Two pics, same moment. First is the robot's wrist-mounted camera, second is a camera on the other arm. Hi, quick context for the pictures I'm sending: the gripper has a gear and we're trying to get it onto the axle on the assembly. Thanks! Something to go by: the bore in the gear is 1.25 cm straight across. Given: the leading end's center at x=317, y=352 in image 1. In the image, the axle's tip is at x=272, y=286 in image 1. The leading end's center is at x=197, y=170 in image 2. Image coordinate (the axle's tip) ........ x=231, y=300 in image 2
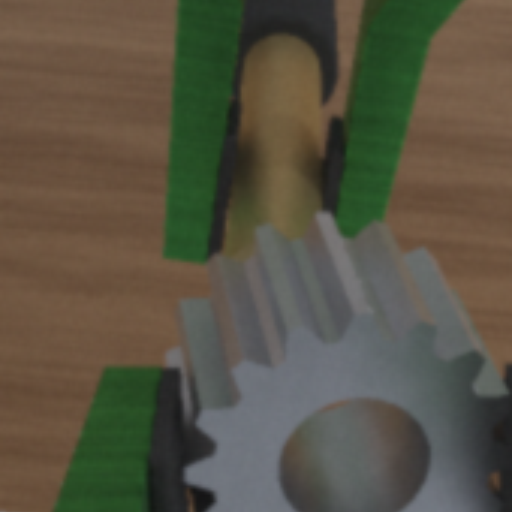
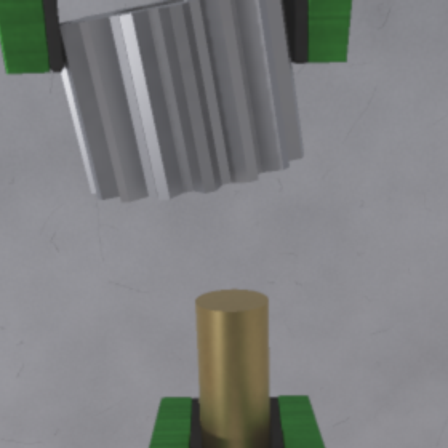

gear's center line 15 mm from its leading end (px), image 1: x=345, y=437
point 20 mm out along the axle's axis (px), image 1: x=268, y=385
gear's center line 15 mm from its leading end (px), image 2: x=173, y=43
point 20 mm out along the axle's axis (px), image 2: x=228, y=150
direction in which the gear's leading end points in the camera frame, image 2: [0.17, 0.87, 0.46]
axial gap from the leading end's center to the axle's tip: 1.8 cm
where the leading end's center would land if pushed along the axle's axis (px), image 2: x=203, y=307
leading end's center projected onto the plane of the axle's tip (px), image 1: x=316, y=264
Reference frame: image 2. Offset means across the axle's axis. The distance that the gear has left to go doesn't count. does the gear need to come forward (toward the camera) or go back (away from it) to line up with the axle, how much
back, 3 mm
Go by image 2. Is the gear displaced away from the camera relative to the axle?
No
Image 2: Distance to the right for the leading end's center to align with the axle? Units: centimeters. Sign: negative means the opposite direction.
0.4
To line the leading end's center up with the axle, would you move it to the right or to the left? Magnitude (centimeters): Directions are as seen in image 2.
right, 0.4 cm
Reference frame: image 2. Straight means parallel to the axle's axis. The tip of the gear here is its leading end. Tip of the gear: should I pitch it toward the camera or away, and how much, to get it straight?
Toward, 2°
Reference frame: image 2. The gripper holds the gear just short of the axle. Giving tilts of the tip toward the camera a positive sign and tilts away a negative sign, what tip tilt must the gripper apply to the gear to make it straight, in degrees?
+2°
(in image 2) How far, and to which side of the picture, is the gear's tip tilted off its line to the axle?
9° to the right
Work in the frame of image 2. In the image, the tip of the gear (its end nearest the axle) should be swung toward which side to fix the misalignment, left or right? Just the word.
left
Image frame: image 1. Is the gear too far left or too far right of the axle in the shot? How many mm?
Right, 4 mm
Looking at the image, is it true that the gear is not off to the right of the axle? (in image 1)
No
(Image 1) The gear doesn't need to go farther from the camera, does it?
Yes, it does.
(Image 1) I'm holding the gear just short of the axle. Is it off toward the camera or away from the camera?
It's off toward the camera.
